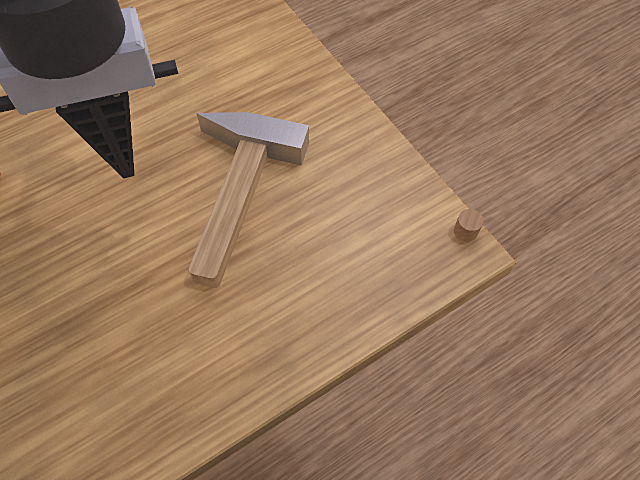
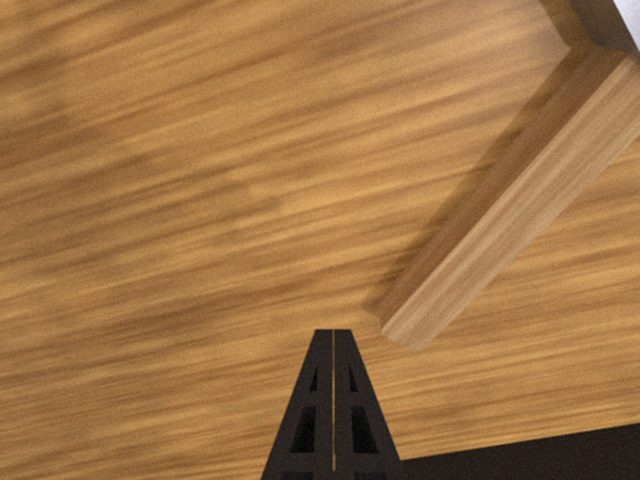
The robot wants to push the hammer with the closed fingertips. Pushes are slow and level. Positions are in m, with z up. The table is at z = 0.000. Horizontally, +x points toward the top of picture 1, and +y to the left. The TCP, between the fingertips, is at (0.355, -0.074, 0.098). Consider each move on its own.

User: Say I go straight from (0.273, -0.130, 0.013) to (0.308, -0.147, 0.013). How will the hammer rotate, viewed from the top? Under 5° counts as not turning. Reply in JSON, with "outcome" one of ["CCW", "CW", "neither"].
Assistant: {"outcome": "neither"}

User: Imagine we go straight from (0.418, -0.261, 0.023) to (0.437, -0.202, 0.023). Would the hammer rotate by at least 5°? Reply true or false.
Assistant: false
